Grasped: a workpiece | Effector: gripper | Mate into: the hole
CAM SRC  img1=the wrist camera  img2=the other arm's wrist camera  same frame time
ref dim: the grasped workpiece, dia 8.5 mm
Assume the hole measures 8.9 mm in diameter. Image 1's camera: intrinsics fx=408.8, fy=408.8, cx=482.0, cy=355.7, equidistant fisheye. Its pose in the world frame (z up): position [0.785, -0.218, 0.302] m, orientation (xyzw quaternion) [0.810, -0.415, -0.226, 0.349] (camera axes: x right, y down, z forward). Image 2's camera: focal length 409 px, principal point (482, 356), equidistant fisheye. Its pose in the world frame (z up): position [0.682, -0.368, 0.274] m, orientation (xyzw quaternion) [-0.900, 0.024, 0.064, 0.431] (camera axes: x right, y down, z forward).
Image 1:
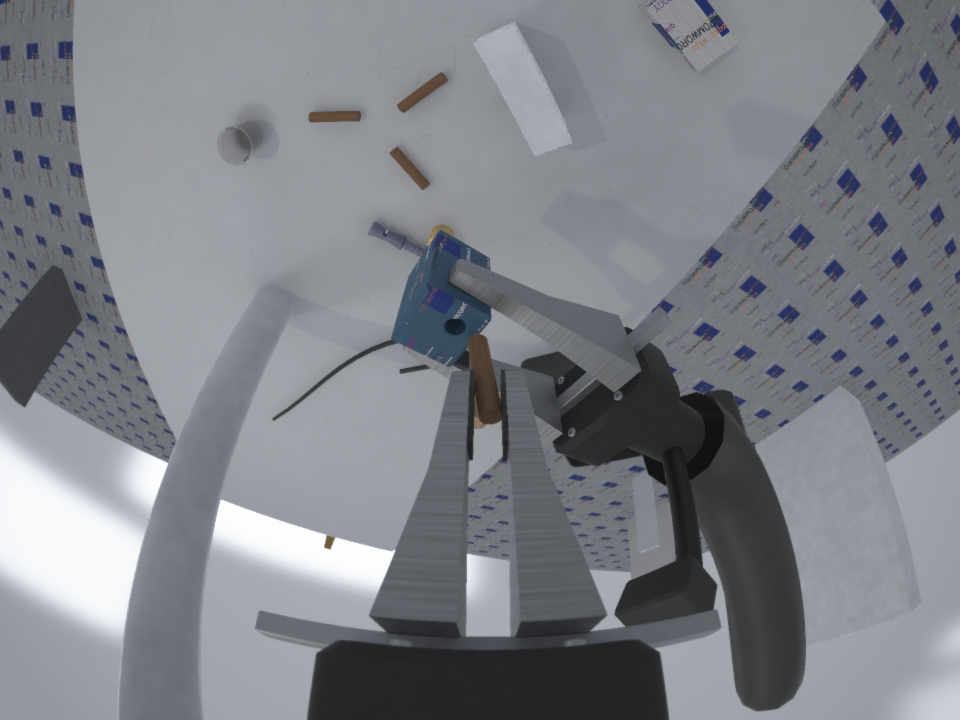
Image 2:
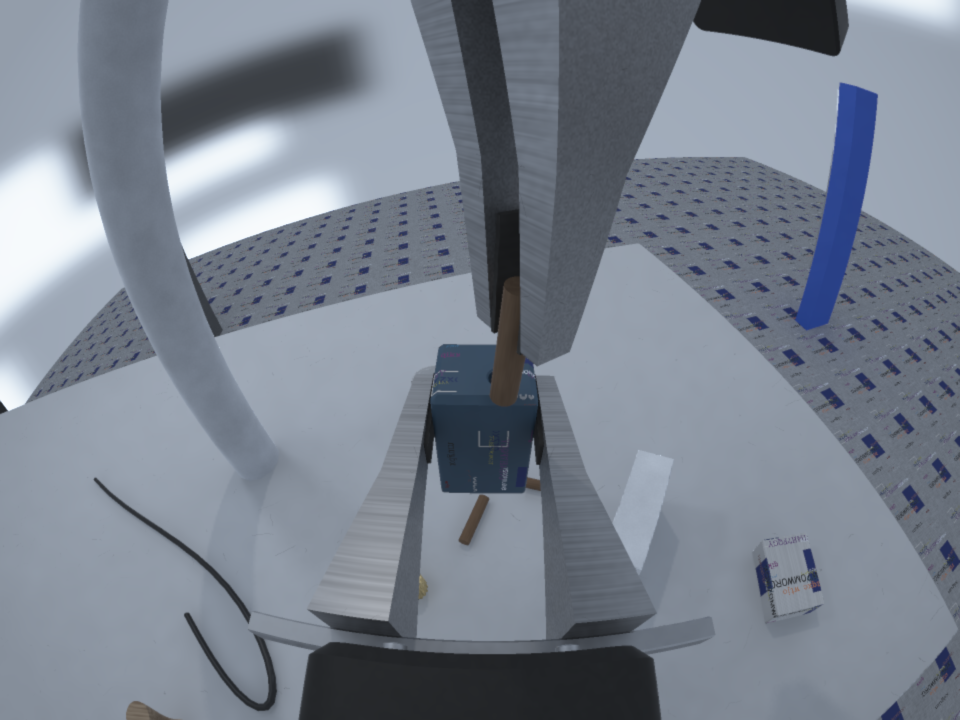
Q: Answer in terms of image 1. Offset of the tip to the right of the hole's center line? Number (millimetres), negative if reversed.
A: 9.6

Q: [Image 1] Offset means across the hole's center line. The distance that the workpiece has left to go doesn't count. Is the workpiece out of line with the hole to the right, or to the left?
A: right

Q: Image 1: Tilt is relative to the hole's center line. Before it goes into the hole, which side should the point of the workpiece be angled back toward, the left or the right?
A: It should be angled back toward the right.

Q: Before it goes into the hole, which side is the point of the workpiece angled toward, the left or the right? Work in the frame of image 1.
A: It's angled toward the left.

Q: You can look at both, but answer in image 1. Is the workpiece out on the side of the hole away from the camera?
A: Yes
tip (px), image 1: (477, 342)
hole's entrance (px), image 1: (455, 327)
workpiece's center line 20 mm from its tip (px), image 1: (483, 375)
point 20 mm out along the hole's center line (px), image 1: (452, 360)
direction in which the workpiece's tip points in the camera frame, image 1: [-0.13, -0.67, 0.73]
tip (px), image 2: (503, 395)
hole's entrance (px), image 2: (501, 376)
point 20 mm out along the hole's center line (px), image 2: (504, 326)
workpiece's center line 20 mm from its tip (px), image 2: (511, 348)
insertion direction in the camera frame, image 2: [0.00, 0.78, 0.62]
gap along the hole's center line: 1.9 mm
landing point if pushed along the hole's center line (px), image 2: (503, 400)
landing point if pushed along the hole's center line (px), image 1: (477, 339)

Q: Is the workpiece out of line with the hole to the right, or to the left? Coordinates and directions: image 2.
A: right

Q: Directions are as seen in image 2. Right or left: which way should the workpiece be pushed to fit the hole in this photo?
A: It should be pushed to the left.

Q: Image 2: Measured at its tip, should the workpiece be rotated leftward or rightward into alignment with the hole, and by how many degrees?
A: Rightward, 4°

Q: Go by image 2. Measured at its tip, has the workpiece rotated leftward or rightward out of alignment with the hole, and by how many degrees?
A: Leftward, 4°
